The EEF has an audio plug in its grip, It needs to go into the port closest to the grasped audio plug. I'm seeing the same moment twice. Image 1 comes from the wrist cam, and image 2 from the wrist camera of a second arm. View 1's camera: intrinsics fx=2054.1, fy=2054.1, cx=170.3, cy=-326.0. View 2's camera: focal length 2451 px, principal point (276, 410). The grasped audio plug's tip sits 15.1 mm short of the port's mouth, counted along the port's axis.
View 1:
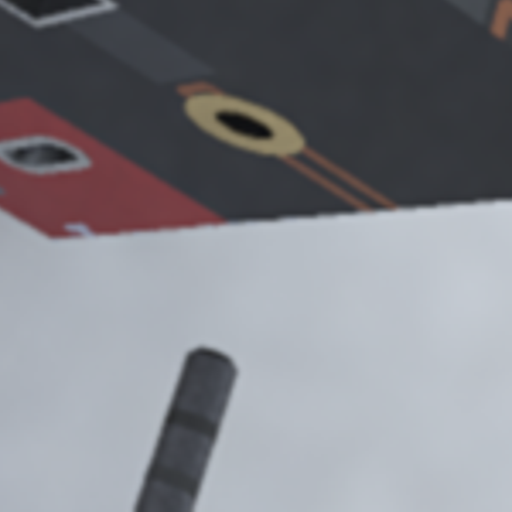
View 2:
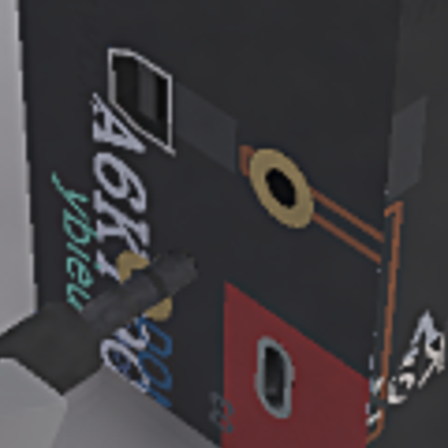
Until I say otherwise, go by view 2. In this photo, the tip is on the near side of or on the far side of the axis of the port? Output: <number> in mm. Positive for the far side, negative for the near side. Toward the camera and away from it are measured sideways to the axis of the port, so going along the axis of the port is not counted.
-2.9
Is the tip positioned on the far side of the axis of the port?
no
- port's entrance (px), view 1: (244, 124)
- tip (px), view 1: (215, 355)
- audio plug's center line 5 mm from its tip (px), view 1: (189, 432)
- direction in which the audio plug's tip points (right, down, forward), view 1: [0.33, -0.79, 0.51]
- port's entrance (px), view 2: (281, 188)
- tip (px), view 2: (186, 261)
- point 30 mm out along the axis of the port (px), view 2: (48, 343)
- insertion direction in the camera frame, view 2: [0.70, -0.51, 0.51]
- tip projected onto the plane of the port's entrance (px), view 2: (300, 185)
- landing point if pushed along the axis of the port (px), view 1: (287, 139)
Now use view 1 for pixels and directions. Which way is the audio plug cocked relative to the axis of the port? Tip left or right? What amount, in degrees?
0°
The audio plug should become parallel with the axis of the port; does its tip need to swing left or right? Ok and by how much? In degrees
0°
